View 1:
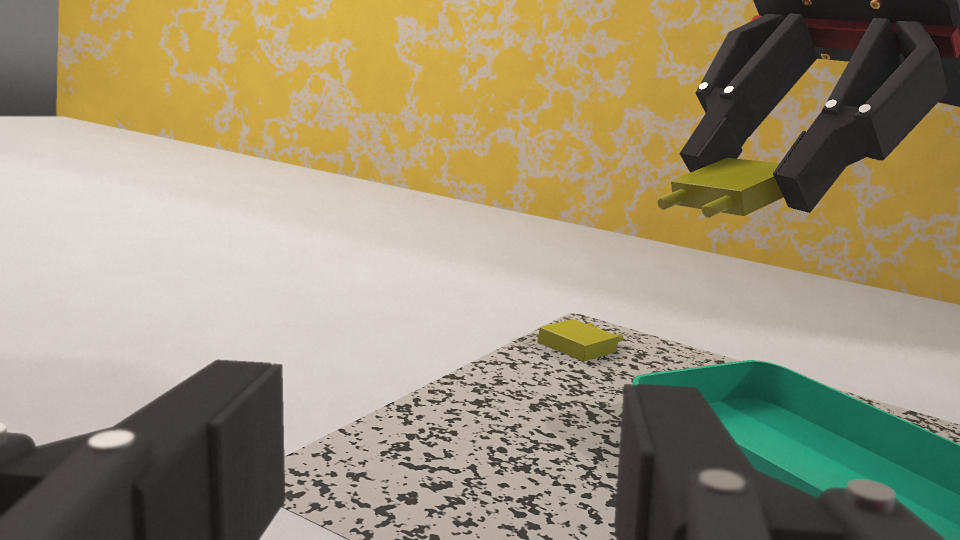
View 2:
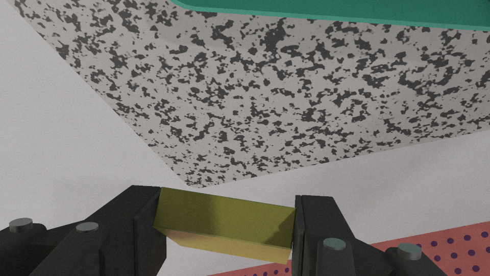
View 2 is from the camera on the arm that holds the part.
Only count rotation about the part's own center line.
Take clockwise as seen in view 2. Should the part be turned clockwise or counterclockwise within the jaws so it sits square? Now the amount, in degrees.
Counterclockwise, 6°
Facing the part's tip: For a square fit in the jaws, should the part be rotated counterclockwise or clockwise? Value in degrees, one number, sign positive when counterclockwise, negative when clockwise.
-6
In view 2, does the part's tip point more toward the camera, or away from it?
Away
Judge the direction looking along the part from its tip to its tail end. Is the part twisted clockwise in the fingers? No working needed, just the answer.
No
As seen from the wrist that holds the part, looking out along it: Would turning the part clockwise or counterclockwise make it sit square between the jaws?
Counterclockwise
